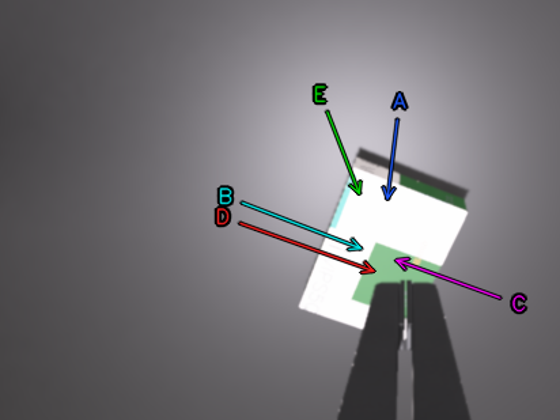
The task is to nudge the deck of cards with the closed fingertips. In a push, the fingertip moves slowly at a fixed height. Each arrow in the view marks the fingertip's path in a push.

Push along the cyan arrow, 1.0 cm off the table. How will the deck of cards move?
It slides along with almost no turn.

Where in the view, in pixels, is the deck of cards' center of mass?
(380, 253)

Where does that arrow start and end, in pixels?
From (242, 202) to (360, 248)
